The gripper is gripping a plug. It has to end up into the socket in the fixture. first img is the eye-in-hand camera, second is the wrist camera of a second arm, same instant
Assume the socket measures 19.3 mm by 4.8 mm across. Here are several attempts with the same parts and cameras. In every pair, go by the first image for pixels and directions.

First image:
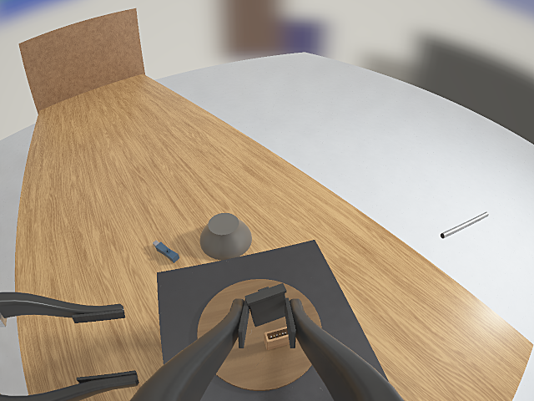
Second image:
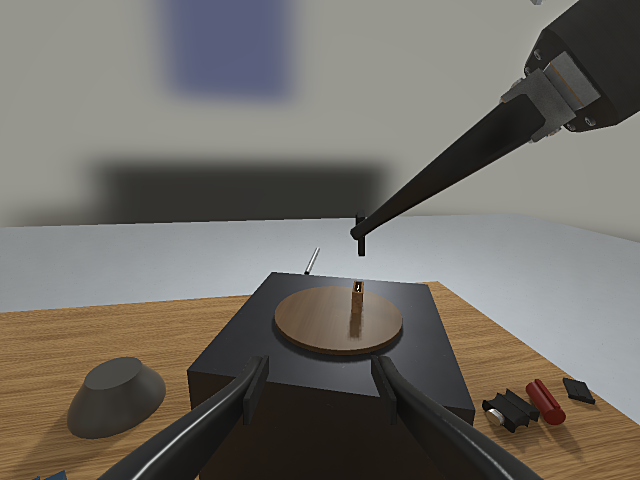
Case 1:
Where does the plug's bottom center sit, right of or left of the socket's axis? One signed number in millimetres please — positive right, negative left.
-7.8
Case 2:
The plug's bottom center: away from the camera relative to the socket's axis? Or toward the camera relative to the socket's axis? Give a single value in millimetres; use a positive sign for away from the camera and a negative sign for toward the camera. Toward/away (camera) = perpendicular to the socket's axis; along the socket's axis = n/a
-4.1
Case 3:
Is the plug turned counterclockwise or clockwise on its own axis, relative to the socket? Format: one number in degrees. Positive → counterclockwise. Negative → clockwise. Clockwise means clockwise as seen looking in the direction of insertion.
4
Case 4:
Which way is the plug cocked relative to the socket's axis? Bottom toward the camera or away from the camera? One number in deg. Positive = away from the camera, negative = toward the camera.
-2
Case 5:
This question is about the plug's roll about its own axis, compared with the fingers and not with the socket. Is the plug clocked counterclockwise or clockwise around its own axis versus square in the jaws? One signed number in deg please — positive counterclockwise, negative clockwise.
20
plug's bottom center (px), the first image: (269, 318)
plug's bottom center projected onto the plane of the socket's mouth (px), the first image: (269, 337)
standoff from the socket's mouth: 30.5 mm

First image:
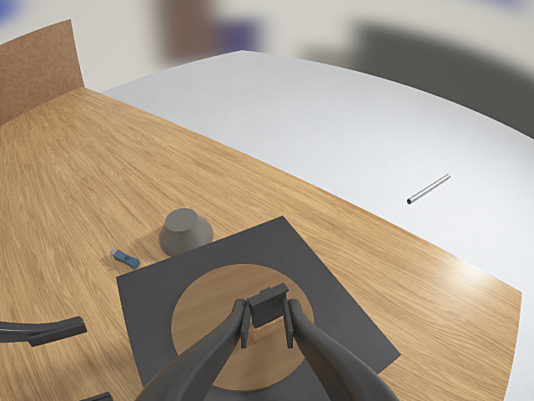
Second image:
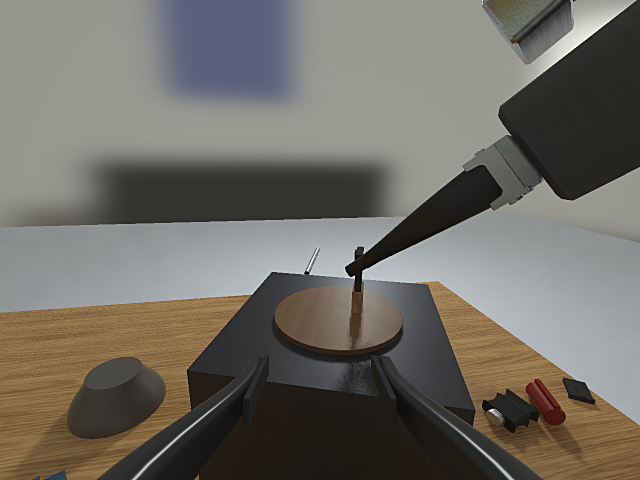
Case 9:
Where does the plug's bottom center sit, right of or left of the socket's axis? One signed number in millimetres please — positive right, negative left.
0.0
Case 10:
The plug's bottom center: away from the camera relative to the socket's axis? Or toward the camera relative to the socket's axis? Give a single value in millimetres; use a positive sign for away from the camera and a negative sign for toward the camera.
0.0
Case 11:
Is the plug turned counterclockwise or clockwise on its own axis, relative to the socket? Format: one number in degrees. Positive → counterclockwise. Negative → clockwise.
0
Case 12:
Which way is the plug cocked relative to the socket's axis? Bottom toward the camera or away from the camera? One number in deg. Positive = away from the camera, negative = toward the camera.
0
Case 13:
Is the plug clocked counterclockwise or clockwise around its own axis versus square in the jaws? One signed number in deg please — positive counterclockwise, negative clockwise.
29
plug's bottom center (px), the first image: (268, 318)
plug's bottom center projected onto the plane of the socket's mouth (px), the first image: (268, 318)
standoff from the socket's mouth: 0.7 mm

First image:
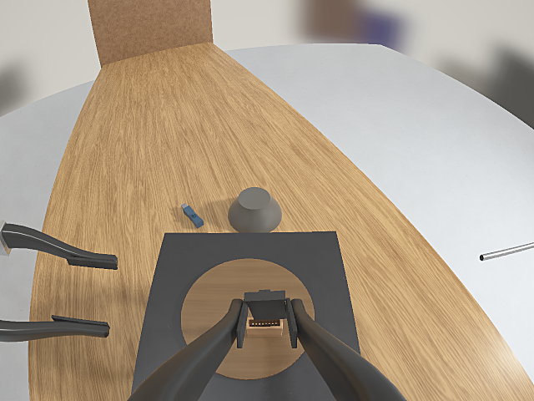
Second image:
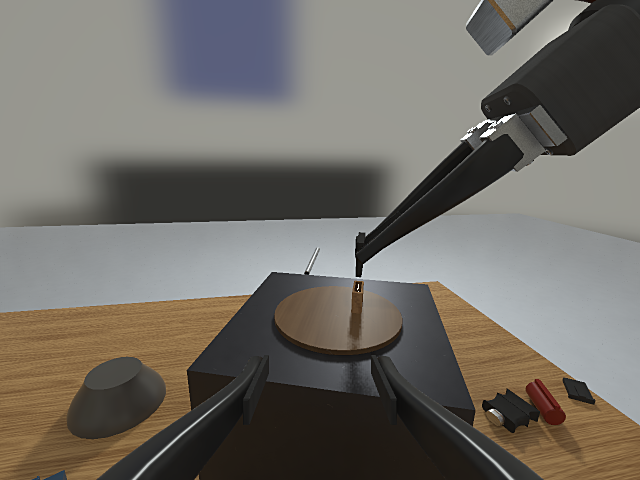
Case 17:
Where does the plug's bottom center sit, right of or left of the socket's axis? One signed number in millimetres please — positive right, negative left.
3.5
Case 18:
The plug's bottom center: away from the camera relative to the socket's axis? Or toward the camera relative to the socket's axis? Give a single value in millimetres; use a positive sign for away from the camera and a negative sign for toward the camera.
0.1
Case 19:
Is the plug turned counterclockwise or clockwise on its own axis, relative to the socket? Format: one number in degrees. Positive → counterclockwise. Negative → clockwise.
-1
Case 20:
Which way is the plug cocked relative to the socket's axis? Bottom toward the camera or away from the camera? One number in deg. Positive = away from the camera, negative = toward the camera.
1
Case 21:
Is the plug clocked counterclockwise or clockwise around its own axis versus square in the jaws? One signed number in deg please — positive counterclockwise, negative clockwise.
0
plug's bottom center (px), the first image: (270, 316)
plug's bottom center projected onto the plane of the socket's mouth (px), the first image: (270, 322)
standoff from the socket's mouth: 10.9 mm

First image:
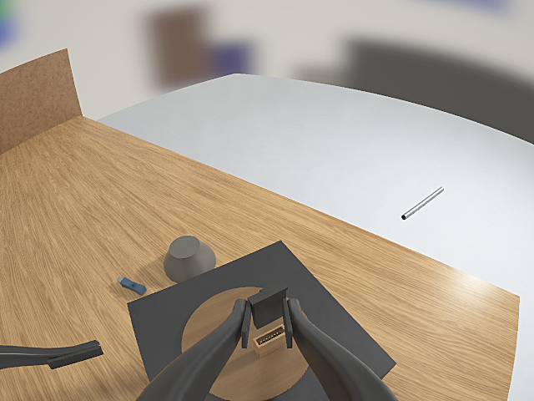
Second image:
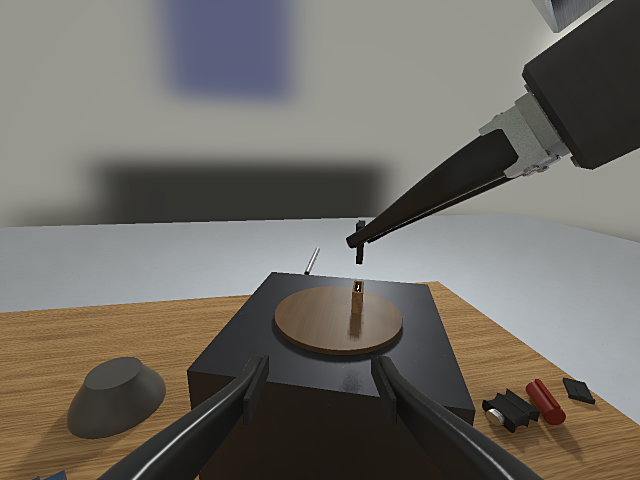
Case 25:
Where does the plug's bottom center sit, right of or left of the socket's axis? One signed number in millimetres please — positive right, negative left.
0.1
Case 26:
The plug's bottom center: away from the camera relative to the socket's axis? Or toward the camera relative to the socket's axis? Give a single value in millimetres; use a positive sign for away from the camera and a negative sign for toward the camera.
0.0
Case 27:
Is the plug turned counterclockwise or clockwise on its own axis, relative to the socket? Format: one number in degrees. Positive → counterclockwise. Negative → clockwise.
0
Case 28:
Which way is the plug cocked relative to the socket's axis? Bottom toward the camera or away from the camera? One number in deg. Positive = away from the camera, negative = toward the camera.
0
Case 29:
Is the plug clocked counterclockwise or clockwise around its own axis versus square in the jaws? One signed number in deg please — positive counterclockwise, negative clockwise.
30
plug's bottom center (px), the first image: (269, 319)
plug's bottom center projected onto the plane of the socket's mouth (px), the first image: (270, 335)
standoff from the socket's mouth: 21.1 mm

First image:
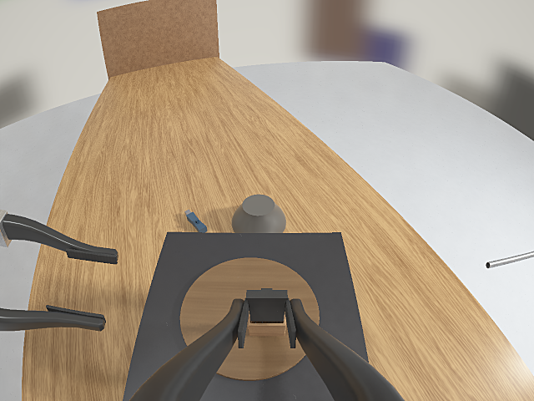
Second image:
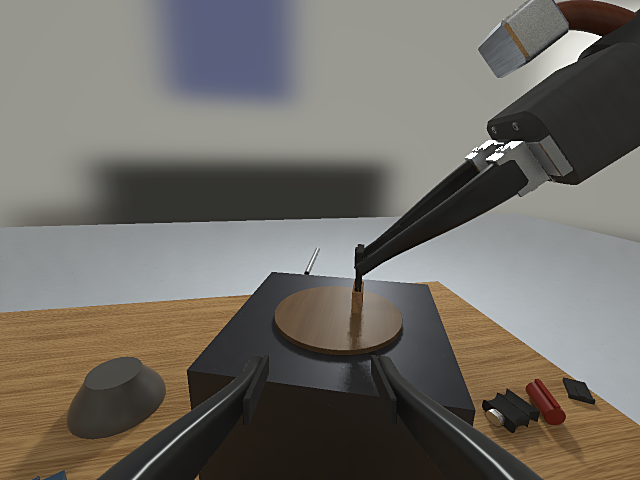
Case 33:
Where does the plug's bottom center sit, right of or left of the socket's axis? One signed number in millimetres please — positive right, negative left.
0.0
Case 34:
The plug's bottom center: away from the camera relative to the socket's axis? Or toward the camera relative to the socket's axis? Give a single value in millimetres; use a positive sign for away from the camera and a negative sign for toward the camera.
-0.1
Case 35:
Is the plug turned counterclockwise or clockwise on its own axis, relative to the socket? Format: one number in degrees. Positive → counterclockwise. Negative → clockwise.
0
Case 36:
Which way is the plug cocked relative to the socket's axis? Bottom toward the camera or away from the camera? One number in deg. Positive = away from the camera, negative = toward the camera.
0
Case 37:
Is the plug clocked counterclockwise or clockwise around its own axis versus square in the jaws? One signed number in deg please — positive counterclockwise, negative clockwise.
0
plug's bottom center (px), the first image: (267, 318)
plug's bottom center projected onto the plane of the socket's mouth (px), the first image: (267, 319)
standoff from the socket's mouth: 2.6 mm

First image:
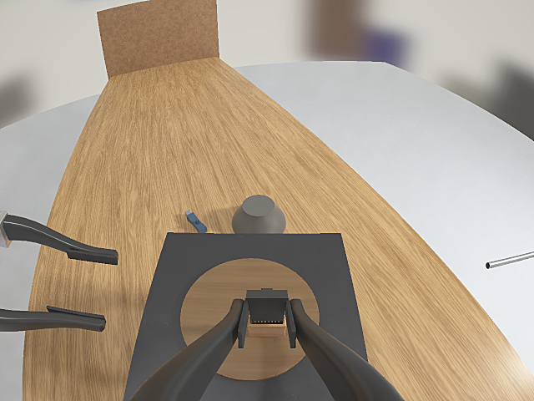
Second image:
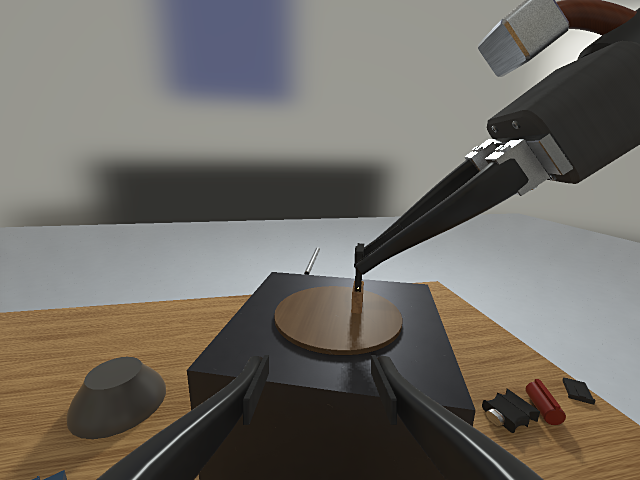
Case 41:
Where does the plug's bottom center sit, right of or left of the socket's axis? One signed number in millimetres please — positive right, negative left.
0.0
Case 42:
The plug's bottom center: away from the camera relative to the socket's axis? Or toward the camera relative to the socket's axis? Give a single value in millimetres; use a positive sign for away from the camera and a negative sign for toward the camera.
0.0
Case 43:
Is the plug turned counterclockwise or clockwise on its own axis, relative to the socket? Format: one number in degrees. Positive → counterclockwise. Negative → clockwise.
0
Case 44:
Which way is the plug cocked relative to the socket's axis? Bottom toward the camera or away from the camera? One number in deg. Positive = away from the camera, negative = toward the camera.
0
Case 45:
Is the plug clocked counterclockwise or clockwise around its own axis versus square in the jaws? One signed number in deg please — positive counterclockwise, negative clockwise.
0
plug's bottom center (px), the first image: (266, 318)
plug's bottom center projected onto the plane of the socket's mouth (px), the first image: (266, 320)
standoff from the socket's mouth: 3.3 mm
